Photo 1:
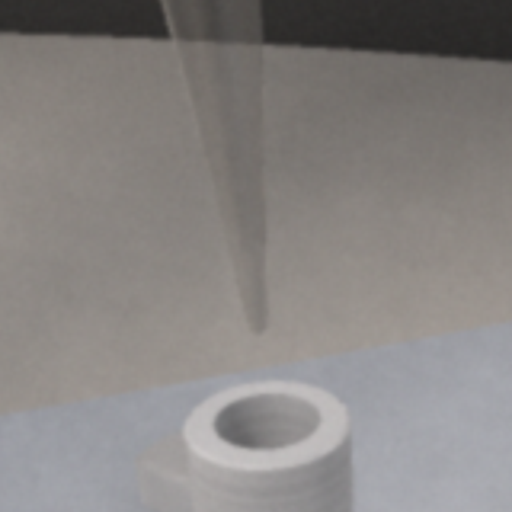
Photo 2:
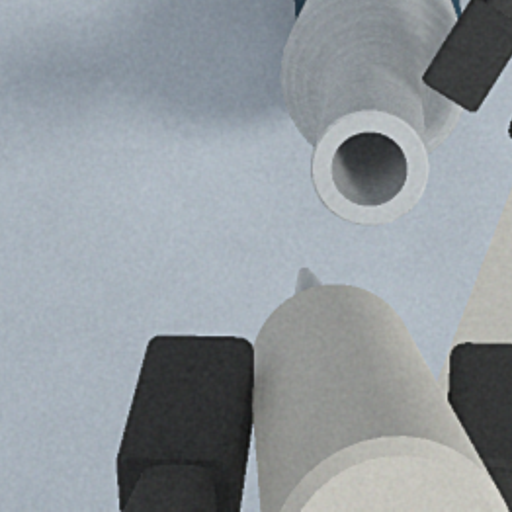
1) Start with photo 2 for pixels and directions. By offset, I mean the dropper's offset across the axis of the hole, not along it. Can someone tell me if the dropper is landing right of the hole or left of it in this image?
It's landing left of it.
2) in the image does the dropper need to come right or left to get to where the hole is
right
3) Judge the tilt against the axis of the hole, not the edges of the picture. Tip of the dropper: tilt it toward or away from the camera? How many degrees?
Toward, 8.5°
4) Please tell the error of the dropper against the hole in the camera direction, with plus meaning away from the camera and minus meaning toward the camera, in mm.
+15.9 mm
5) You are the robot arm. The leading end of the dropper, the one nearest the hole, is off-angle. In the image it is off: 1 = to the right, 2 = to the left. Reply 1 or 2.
2
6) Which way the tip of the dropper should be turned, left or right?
It should be turned to the right.
